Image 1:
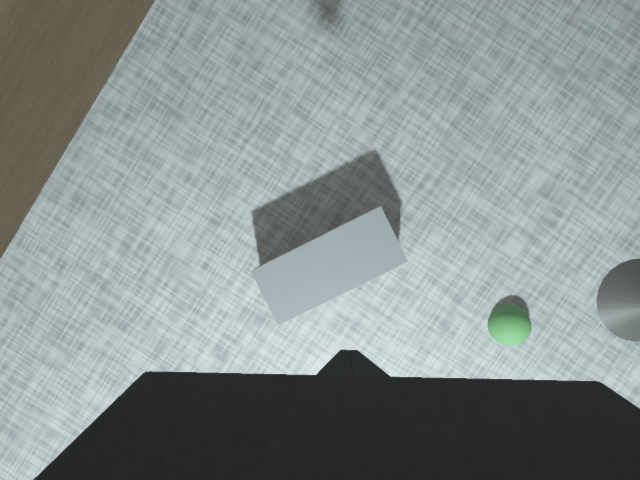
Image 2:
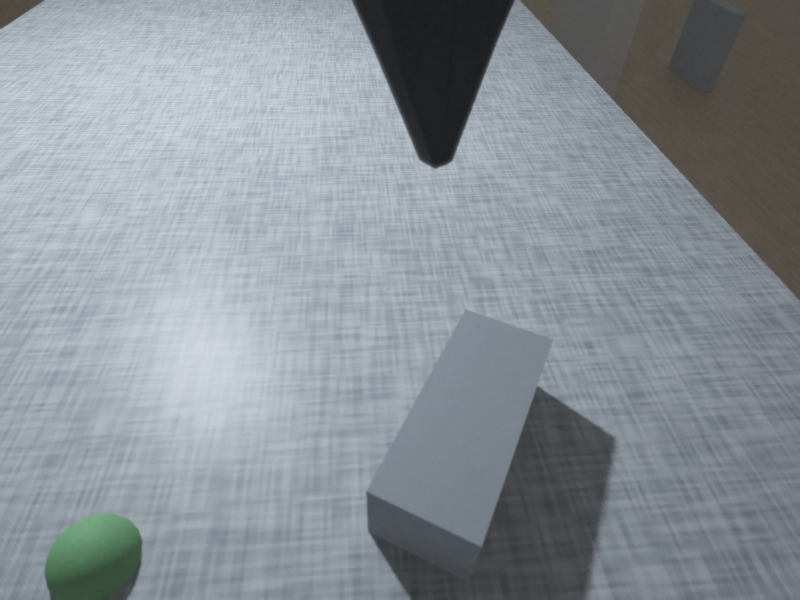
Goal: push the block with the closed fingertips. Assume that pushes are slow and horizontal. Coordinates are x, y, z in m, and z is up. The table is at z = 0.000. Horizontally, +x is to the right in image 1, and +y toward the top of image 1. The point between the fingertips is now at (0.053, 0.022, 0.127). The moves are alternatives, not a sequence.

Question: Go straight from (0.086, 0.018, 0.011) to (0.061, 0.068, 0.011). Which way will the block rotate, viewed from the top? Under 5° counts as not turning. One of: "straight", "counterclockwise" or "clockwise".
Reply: counterclockwise

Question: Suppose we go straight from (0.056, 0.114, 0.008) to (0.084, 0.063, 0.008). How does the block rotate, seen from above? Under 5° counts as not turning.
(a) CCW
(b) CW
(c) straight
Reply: b

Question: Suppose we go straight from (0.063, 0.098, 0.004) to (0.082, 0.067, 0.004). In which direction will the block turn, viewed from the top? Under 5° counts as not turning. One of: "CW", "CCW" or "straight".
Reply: CW
